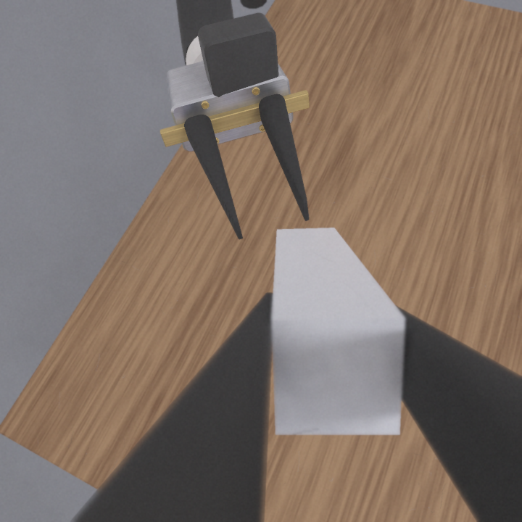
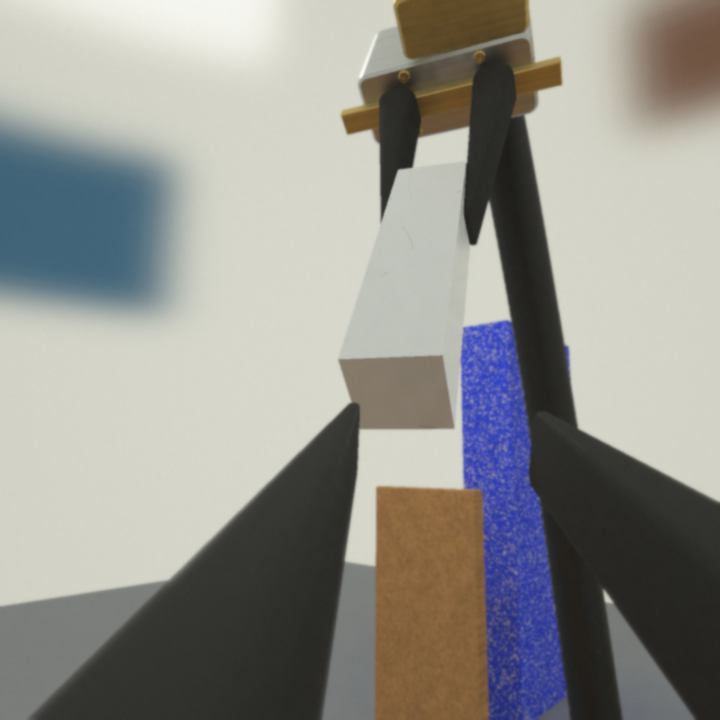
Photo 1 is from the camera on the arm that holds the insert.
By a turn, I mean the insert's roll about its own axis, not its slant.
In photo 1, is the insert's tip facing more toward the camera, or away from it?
Away

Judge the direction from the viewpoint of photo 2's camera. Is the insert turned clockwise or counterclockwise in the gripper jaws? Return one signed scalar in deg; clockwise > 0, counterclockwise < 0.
4
